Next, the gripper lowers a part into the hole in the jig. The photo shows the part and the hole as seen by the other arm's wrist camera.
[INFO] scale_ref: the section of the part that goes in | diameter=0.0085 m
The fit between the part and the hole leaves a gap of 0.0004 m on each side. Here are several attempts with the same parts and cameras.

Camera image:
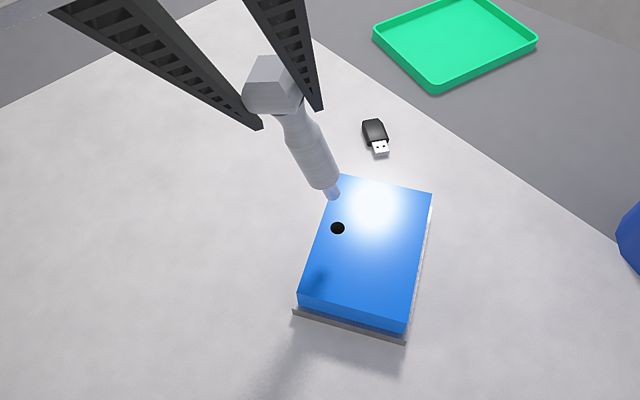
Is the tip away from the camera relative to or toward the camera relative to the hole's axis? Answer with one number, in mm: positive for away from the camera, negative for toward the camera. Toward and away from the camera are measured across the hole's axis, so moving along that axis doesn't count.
-2.7

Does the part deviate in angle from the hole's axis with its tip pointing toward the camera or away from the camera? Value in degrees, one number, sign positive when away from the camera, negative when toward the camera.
1

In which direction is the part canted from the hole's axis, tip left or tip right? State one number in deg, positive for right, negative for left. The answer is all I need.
16

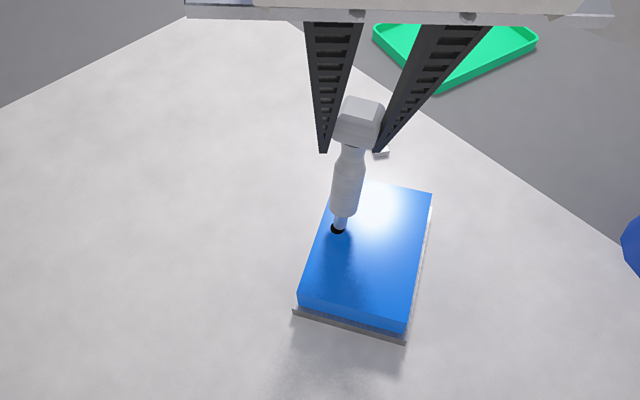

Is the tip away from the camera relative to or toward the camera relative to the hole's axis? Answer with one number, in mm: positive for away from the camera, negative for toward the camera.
1.6

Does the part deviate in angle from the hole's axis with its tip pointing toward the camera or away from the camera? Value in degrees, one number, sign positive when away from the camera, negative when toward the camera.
-7

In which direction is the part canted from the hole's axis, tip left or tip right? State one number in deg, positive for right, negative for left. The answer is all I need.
-5

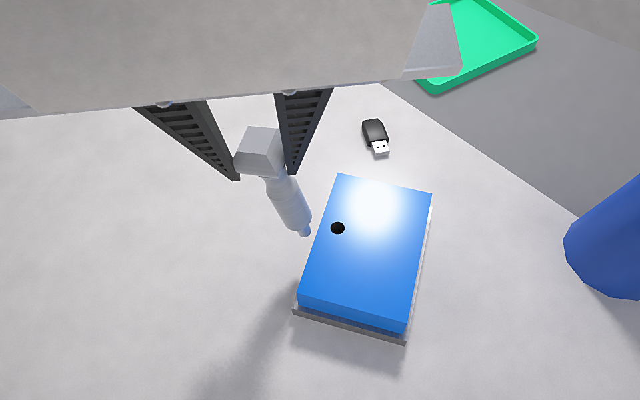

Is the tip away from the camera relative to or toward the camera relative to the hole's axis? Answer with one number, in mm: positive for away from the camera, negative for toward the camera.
-2.7

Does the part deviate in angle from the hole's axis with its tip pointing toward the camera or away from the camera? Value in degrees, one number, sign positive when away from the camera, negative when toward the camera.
2

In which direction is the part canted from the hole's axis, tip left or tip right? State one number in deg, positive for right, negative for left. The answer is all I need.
11

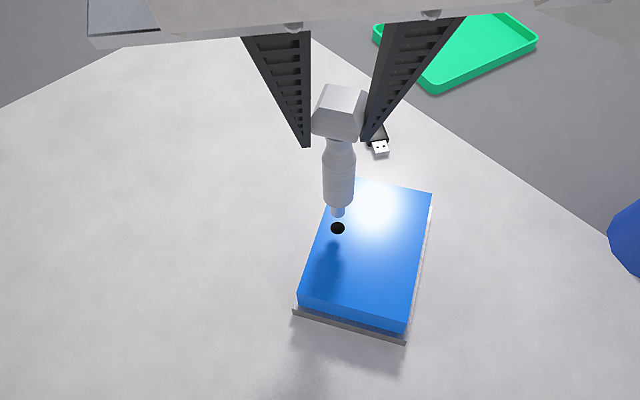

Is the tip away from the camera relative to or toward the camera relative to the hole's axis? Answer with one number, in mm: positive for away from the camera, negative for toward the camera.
0.0

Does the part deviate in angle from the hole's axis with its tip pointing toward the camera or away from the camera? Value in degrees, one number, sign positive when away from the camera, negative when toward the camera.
0

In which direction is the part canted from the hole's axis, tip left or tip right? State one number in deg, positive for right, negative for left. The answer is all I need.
0

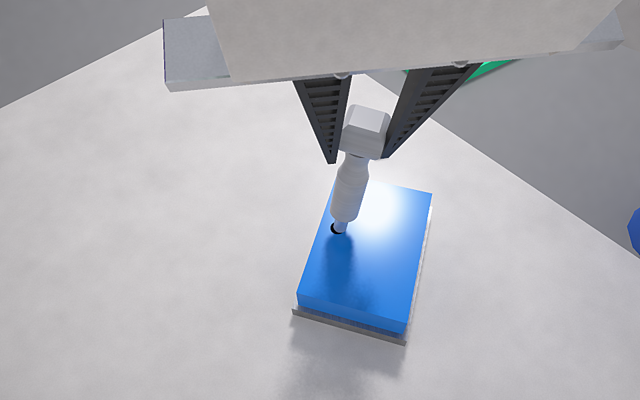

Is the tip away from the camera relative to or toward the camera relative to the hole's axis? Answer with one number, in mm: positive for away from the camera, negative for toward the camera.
-0.3

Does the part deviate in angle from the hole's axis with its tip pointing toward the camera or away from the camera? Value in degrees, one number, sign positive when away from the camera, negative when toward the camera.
-4

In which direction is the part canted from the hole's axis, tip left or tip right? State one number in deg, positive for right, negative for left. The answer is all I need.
-7

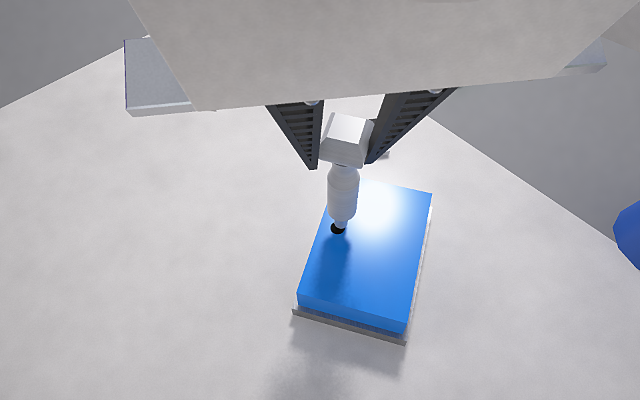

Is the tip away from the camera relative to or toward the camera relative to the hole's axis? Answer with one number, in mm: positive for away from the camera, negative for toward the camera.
2.2

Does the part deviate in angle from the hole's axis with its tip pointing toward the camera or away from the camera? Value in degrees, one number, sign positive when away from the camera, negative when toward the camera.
3

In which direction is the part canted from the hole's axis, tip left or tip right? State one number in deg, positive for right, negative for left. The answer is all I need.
-1
